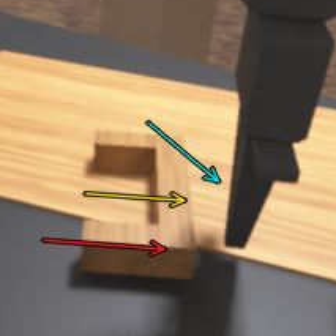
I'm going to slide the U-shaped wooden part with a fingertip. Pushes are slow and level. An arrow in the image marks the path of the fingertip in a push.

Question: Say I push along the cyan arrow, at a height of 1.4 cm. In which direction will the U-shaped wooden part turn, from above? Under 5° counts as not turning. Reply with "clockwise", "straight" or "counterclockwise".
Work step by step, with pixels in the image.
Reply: The push goes from [148, 122] to [218, 180].
In the image, it goes mostly right.
The center of mass is at [151, 197]. Projected to the push's height, it's at [152, 191].
The push's line passes above the center of mass.
Pushing right, above the center of mass, turns it clockwise.
Answer: clockwise
